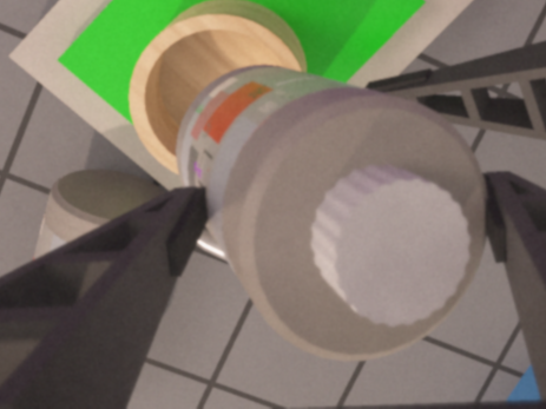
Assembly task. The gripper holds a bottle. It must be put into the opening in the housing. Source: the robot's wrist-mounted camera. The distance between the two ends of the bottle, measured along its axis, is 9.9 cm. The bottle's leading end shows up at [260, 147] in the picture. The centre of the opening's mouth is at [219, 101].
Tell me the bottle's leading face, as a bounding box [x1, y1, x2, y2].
[182, 71, 332, 223]

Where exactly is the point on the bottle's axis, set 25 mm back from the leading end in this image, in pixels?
[283, 164]

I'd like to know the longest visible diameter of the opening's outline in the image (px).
148

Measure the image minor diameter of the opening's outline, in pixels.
140

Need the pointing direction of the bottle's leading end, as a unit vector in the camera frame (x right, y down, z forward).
[-0.35, -0.05, 0.94]

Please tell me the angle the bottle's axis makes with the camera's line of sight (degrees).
16.9

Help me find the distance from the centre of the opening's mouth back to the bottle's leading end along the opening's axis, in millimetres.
37.1

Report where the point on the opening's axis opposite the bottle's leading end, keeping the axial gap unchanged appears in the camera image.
[204, 137]

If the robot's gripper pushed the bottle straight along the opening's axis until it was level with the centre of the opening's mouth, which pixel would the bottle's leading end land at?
[266, 109]

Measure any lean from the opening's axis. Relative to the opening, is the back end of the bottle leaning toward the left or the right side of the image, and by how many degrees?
Toward the right side, 13.6 degrees

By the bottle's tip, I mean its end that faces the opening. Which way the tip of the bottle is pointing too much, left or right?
It points too much to the left.

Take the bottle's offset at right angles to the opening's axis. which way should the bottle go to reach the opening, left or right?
left

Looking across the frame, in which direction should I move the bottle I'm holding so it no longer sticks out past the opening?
To the left.

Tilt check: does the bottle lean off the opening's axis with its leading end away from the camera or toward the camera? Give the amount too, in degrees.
13.6° away

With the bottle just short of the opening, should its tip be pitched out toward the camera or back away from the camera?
Out toward the camera

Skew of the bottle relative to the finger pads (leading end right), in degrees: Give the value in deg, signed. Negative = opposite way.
-23.1
